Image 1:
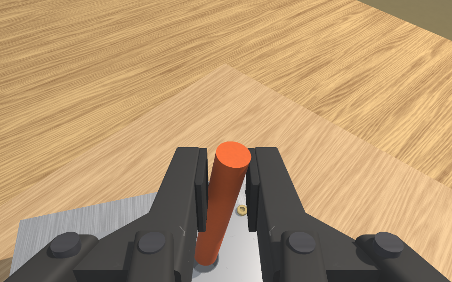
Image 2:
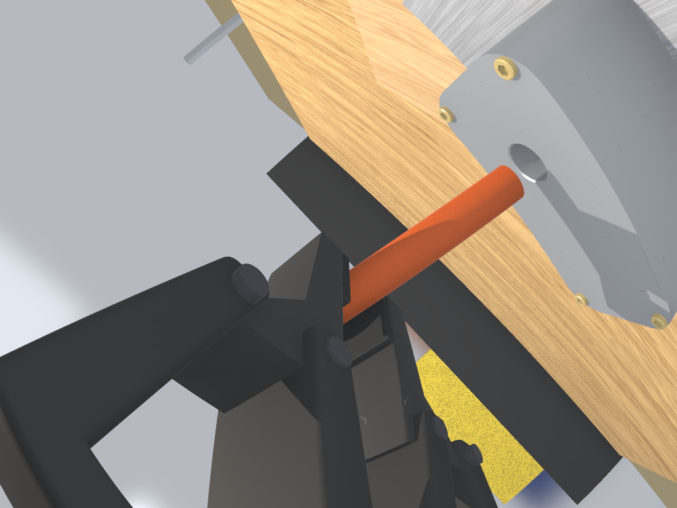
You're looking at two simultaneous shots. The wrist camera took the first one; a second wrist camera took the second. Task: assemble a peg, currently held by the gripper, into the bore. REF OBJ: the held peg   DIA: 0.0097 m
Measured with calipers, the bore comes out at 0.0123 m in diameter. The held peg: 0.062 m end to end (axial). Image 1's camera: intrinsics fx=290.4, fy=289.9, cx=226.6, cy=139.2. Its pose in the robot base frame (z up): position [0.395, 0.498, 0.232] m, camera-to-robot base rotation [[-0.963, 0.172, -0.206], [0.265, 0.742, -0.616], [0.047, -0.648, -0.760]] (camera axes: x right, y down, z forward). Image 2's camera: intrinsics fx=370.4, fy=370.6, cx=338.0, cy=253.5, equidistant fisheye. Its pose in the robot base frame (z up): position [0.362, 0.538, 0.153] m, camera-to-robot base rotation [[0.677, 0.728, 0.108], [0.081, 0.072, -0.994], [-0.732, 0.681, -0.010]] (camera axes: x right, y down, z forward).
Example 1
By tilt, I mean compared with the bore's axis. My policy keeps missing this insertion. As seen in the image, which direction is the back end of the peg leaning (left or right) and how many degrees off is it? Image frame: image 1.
Right, 8 degrees
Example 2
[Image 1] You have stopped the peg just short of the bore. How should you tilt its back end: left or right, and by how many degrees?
Left, 8°
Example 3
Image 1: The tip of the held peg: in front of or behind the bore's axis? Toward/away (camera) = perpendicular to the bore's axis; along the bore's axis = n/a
in front
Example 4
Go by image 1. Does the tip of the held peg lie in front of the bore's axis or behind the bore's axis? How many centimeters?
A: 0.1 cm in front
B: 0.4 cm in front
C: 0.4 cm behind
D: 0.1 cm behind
A
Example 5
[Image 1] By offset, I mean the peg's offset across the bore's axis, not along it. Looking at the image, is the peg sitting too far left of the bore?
No
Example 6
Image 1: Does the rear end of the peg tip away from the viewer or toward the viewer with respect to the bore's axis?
away
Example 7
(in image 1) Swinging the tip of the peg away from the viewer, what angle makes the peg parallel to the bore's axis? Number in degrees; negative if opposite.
5
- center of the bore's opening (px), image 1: (204, 257)
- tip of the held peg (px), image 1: (205, 254)
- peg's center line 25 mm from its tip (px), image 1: (214, 223)
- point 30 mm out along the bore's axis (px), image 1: (203, 229)
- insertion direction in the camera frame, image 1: [-0.05, 0.65, 0.76]
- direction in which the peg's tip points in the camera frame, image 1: [-0.17, 0.71, 0.69]
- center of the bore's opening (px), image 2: (527, 163)
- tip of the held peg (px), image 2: (510, 182)
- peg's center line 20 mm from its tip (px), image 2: (450, 225)
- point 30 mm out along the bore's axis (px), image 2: (452, 241)
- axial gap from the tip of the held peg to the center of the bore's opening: 0.8 cm
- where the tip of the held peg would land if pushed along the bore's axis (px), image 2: (529, 161)
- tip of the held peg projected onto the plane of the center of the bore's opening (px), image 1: (205, 260)
